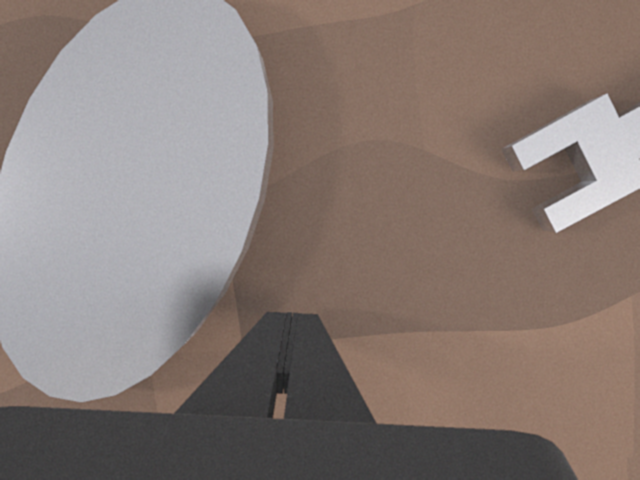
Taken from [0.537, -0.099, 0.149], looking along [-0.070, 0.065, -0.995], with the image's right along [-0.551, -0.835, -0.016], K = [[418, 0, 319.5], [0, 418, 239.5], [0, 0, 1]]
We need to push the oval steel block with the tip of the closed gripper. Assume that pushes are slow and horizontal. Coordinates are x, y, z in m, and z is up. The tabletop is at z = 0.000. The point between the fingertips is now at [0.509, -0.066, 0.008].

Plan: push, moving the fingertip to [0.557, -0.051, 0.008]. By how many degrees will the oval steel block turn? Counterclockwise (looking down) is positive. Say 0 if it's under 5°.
0
